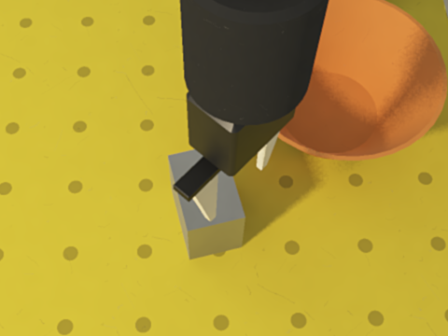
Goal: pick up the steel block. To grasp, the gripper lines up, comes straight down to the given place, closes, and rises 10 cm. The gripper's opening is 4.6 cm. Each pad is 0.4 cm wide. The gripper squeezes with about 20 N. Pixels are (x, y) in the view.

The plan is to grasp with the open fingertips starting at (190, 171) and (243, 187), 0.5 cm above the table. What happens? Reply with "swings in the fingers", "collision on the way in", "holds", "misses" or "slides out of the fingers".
slides out of the fingers
